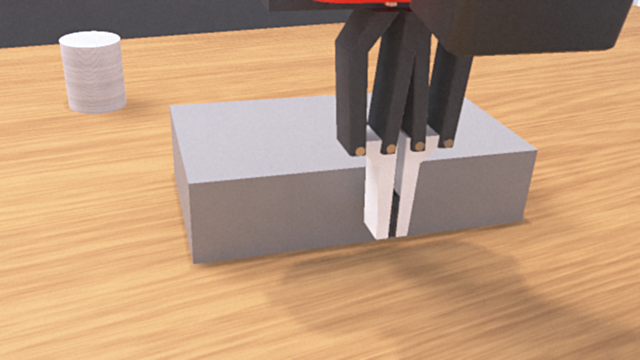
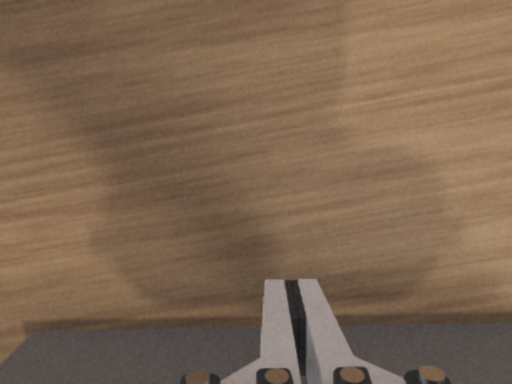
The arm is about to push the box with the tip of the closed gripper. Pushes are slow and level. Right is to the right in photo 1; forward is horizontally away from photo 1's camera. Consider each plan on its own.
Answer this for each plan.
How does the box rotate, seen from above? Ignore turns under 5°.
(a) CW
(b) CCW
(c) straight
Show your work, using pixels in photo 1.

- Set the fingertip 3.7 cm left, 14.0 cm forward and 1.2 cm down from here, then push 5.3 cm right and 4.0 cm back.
Center of mass: (342, 162)
Path: (314, 136) to (393, 164)
Looking along the push, its line passes 4.6 cm left of the center of mass.
Pushing on the left turns it clockwise.
Answer: a

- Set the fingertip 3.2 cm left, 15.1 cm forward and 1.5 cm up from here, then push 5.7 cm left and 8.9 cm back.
Center of mass: (342, 162)
Path: (323, 96) to (227, 145)
Looking along the push, its line passes 5.3 cm right of the center of mass.
Pushing on the right turns it counterclockwise.
Answer: b

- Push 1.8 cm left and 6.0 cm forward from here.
Center of mass: (342, 162)
Path: (385, 228) to (346, 173)
Looking along the push, its line passes 0.1 cm left of the center of mass.
That leaves almost no lever to turn it.
Answer: c

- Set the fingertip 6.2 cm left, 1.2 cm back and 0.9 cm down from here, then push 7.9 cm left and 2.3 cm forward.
Center of mass: (342, 162)
Path: (262, 251) to (116, 221)
Looking along the push, its line passes 9.1 cm left of the center of mass.
Pushing on the left turns it clockwise.
Answer: a

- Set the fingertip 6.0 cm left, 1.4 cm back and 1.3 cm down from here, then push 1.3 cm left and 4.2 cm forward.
Center of mass: (342, 162)
Path: (265, 260) to (248, 217)
Looking along the push, its line passes 6.3 cm left of the center of mass.
Pushing on the left turns it clockwise.
Answer: a

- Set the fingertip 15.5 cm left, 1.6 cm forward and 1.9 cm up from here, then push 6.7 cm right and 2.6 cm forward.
Center of mass: (342, 162)
Path: (87, 168) to (224, 152)
Looking along the push, its line passes 0.2 cm right of the center of mass.
That leaves almost no lever to turn it.
Answer: c

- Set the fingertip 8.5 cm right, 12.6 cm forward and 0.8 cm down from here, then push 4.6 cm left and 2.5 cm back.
Center of mass: (342, 162)
Path: (488, 146) to (428, 158)
The line of the push goes through the center of mass.
That leaves almost no lever to turn it.
Answer: c

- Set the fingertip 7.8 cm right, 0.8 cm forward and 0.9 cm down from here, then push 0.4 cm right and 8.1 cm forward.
Center of mass: (342, 162)
Path: (528, 239) to (498, 171)
Looking along the push, its line passes 10.1 cm right of the center of mass.
Pushing on the right turns it counterclockwise.
Answer: b
